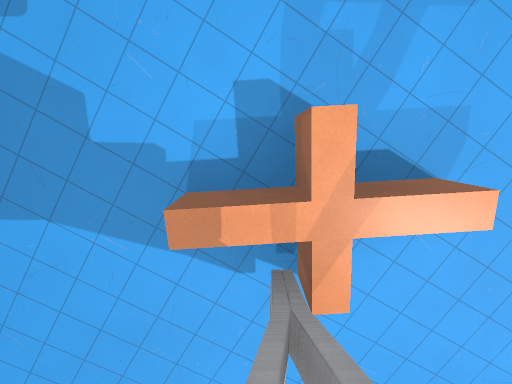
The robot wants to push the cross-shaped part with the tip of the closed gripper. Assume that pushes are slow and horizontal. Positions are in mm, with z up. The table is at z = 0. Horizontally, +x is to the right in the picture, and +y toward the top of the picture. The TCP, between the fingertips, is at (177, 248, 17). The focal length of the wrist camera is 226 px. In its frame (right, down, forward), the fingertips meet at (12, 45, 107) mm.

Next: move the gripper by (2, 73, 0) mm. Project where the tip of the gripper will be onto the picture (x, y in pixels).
(290, 127)

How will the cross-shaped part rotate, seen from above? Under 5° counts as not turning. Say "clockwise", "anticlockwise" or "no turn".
clockwise

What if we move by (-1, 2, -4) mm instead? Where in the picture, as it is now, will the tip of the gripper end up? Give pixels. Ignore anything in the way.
(278, 280)
